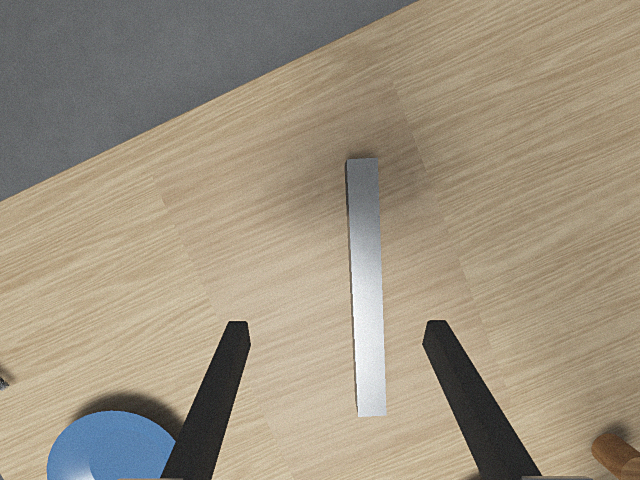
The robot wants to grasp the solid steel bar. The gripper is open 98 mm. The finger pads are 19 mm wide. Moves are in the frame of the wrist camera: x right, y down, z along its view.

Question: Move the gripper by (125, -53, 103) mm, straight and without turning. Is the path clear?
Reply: Yes

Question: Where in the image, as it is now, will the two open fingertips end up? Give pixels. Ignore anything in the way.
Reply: (409, 239) and (511, 238)

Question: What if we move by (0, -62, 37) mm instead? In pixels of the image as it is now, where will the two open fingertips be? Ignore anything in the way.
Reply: (264, 226) and (402, 226)

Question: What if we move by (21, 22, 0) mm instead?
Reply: (286, 371) and (459, 370)
